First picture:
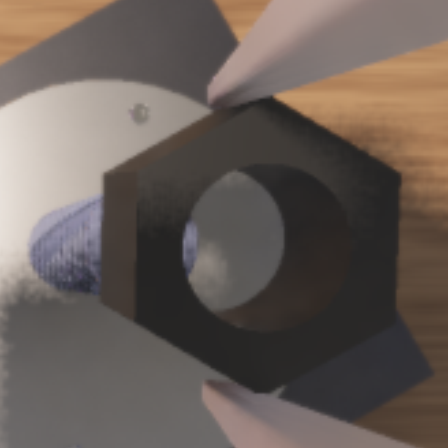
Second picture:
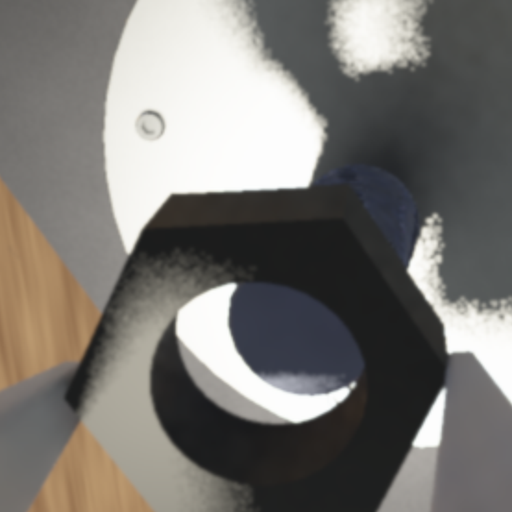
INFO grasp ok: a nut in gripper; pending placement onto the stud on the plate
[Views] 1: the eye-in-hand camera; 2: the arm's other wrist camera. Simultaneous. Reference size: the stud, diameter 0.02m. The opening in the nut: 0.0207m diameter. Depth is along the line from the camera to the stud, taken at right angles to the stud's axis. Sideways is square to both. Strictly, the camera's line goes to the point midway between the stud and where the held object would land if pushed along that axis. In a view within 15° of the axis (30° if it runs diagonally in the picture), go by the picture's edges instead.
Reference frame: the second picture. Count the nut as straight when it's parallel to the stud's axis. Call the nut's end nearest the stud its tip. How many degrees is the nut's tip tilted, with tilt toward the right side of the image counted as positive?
-5°
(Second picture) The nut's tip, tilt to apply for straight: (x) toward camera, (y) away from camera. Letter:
x
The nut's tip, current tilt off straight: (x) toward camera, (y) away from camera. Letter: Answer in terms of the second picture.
y
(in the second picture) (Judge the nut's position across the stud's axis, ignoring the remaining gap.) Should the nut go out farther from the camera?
Yes
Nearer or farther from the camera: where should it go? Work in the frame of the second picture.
farther
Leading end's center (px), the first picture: (212, 239)
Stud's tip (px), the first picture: (142, 242)
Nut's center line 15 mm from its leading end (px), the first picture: (259, 246)
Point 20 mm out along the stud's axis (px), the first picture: (185, 239)
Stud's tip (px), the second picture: (305, 324)
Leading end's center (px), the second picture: (274, 333)
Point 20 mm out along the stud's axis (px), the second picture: (275, 379)
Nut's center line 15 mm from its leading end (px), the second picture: (260, 379)
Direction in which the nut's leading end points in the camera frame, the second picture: [-0.07, -0.31, 0.95]
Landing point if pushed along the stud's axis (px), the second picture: (301, 289)
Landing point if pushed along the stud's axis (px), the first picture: (169, 242)
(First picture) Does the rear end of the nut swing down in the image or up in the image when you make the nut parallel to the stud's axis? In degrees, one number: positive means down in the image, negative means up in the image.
-5
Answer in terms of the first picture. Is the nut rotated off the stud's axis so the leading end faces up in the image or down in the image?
Up
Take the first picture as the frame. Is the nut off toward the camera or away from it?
away
